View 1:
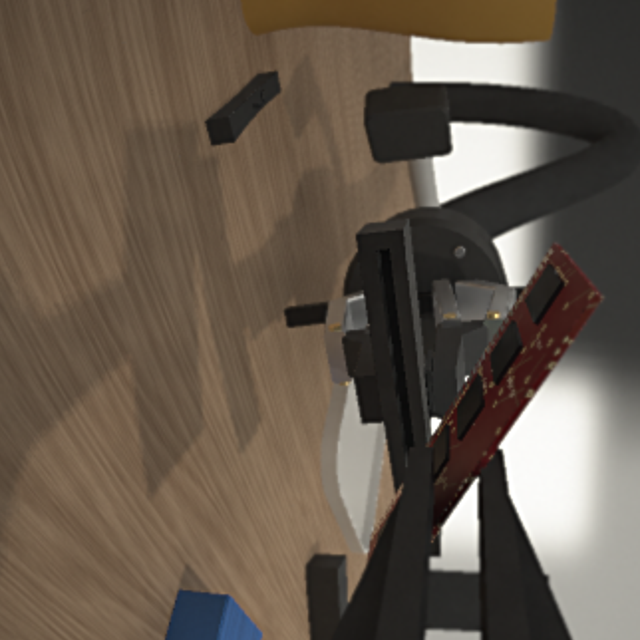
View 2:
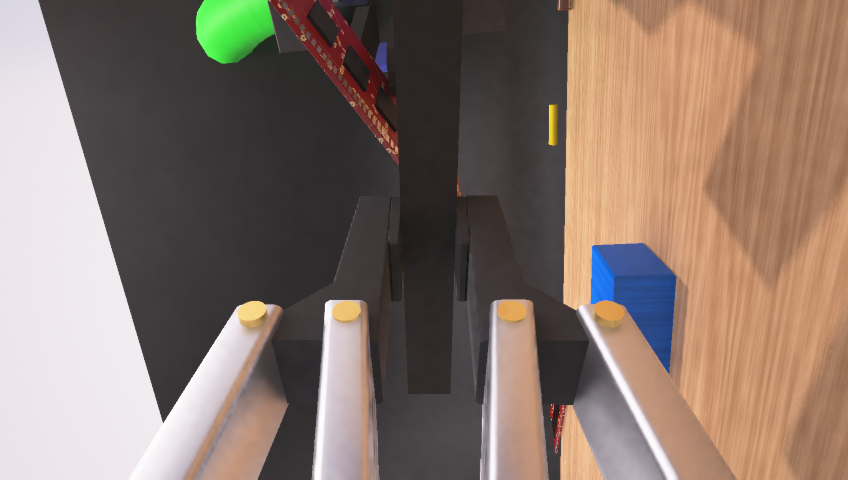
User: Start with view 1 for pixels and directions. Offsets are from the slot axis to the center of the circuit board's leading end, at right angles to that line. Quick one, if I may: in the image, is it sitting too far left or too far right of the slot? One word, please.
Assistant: right
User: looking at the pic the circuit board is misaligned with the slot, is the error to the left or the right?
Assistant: to the right
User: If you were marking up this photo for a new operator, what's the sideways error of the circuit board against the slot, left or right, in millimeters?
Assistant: Right, 12.0 mm
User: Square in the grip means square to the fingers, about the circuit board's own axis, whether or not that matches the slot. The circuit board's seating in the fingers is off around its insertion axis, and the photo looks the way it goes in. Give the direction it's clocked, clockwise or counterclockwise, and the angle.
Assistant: clockwise, 28.4°
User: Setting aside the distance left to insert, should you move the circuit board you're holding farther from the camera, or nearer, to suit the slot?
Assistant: Farther
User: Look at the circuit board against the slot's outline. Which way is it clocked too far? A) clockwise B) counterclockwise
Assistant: A
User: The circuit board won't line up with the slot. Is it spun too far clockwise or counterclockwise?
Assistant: It's spun 33.1° too far clockwise.
